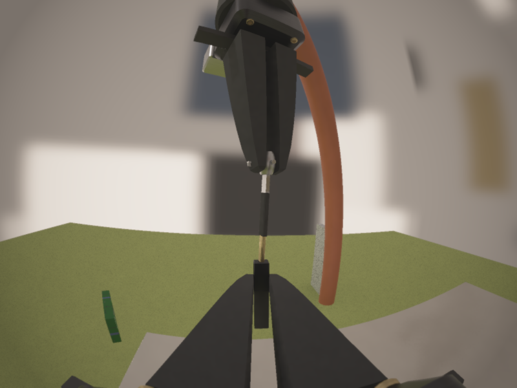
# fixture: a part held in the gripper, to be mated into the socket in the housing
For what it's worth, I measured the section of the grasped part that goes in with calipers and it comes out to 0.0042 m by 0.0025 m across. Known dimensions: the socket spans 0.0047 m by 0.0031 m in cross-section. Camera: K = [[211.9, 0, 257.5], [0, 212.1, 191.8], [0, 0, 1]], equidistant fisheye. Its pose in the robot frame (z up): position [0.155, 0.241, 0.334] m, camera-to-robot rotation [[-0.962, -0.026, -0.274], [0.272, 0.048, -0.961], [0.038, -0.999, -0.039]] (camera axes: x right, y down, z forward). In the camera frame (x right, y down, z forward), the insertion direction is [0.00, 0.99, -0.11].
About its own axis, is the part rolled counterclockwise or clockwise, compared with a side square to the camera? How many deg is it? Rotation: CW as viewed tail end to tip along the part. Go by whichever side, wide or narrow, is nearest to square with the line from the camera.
Unclear from this view: probably between 12 degrees counterclockwise and 73 degrees counterclockwise. I'd look again from closer, or from another side.

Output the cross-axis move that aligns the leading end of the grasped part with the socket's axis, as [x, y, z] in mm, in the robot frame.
[-0.4, -1.7, -0.3]

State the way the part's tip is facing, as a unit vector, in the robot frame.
[0.02, 0.02, -1.00]

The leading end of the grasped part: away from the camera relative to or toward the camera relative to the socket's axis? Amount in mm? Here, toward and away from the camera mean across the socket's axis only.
Unclear from this view: somewhere between 11.0 mm toward and 1.0 mm away. I'd look again from closer, or from another side.

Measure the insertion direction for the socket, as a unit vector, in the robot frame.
[0.00, 0.15, -0.99]

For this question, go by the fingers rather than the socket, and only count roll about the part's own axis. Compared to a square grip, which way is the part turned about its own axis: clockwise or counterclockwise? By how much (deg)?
Can't tell exactly from this view: probably between 32 degrees clockwise and 30 degrees counterclockwise. I'd look again from closer, or from another side.

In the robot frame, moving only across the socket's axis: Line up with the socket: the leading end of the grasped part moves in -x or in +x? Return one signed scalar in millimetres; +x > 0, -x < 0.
-0.4

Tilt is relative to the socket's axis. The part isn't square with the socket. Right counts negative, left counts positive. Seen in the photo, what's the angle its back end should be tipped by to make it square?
3°

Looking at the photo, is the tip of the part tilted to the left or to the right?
To the left.

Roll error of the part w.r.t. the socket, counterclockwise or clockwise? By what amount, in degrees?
Can't tell exactly from this view: somewhere between 0 degrees and 61 degrees counterclockwise. A closer look or another angle would help.

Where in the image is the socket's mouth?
(261, 261)

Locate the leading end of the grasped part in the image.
(261, 261)

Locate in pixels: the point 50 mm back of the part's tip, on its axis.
(266, 168)

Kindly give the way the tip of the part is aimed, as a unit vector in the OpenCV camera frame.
[-0.05, 1.00, 0.01]

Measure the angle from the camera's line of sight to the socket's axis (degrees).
78 degrees

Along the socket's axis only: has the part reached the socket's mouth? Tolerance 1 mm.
yes

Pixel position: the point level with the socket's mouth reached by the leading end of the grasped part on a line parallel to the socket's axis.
(261, 261)
